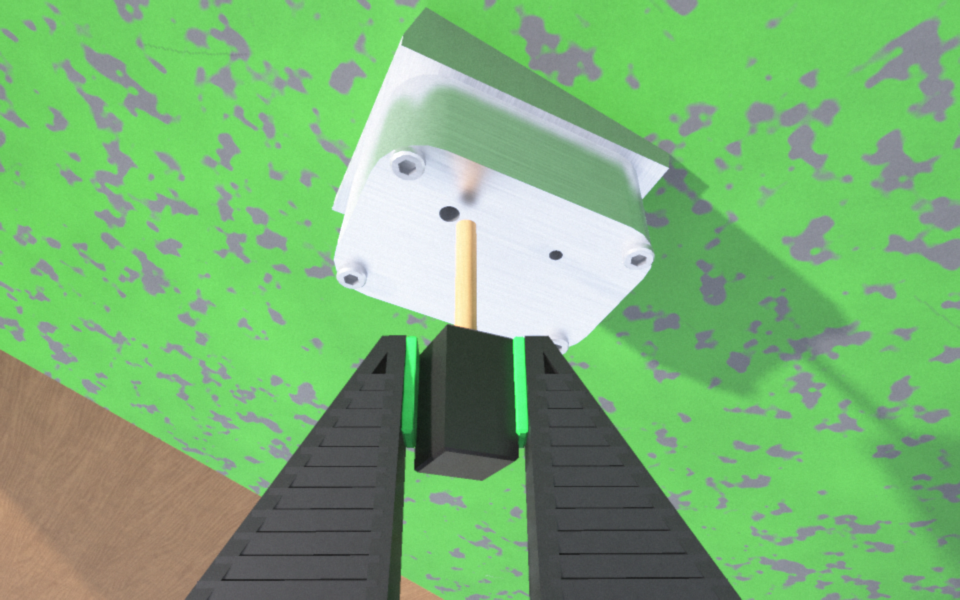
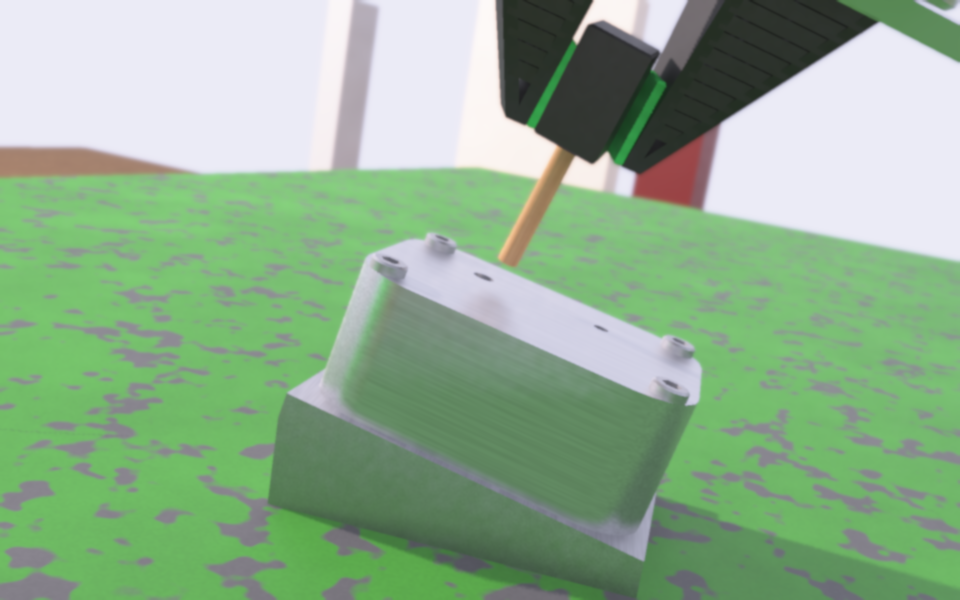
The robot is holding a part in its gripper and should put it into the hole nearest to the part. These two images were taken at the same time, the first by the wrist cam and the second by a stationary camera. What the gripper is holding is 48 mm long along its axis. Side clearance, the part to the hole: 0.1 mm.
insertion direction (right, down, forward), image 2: [-0.36, 0.90, 0.24]
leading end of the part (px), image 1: (466, 225)
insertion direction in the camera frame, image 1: [0.03, -0.74, 0.67]
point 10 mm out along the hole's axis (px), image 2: (502, 230)
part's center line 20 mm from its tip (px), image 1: (465, 313)
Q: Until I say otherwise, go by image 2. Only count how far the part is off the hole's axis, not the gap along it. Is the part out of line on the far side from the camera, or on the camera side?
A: On the far side from the camera, 1.9 mm.
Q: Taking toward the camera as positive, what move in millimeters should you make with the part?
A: 1.9 mm
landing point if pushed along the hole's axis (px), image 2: (499, 281)
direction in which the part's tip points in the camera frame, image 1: [-0.01, -0.86, 0.52]
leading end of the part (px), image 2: (507, 261)
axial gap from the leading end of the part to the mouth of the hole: 4.3 mm
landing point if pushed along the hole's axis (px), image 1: (467, 211)
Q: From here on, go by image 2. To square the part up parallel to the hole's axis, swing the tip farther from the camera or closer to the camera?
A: closer
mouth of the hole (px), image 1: (449, 214)
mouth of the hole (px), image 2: (483, 277)
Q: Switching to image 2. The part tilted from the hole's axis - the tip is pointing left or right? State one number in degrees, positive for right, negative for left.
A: -5
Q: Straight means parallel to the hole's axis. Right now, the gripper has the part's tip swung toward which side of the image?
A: Left
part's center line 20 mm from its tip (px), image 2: (554, 173)
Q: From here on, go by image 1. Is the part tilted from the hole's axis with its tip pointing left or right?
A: left
